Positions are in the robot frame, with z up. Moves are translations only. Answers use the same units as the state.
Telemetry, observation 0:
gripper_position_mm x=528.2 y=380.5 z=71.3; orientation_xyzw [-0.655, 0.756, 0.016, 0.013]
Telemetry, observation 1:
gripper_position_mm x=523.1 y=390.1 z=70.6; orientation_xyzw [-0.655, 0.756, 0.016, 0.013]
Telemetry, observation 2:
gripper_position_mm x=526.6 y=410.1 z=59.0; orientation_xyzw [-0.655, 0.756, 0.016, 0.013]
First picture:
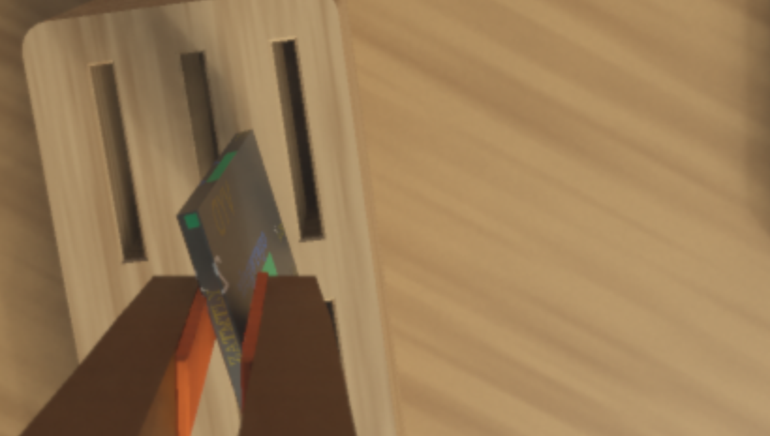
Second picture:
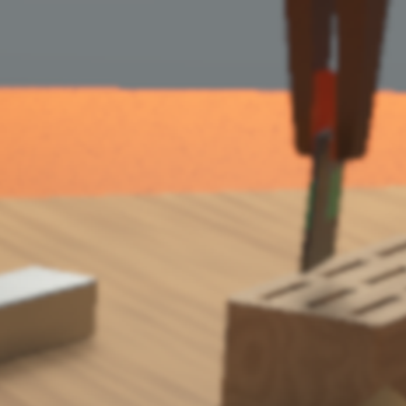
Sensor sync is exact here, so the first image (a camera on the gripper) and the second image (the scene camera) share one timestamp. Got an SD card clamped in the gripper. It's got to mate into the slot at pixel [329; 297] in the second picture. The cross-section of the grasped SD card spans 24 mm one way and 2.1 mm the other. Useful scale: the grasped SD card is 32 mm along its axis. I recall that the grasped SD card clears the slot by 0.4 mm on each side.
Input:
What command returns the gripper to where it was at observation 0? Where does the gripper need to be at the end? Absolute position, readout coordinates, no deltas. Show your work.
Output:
Now at x=526.6 y=410.1 z=59.0
Move by x=1.6 y=-29.6 z=12.3
x: 526.6 + 1.6 = 528.2
y: 410.1 - 29.6 = 380.5
z: 59.0 + 12.3 = 71.3
So: x=528.2 y=380.5 z=71.3

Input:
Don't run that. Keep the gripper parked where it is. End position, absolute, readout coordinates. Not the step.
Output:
x=526.6 y=410.1 z=59.0
